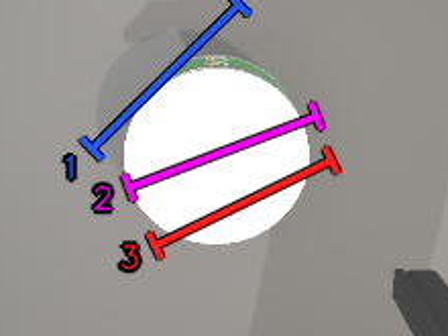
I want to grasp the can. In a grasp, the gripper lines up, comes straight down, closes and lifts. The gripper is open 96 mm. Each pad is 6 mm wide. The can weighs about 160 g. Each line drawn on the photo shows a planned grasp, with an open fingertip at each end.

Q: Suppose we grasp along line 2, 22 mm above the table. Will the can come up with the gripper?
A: Yes
